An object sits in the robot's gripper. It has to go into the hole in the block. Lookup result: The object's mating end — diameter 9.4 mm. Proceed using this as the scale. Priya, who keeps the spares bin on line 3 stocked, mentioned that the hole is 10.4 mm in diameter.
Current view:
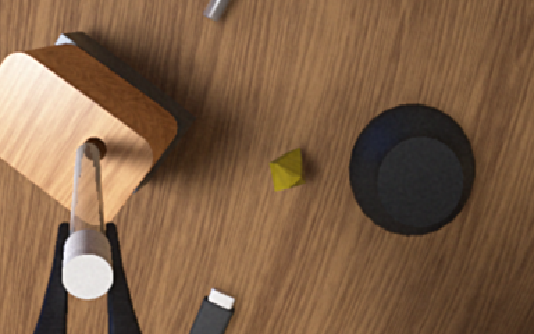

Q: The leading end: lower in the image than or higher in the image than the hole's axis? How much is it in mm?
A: 0.6 mm higher
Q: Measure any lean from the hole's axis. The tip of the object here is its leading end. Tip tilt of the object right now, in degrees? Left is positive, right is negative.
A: +19°
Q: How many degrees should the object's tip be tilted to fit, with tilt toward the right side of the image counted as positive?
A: 19°
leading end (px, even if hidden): [87, 153]
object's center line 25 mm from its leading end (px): [87, 172]
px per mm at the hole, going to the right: 2.3
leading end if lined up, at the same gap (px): [87, 155]
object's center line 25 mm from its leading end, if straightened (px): [65, 171]
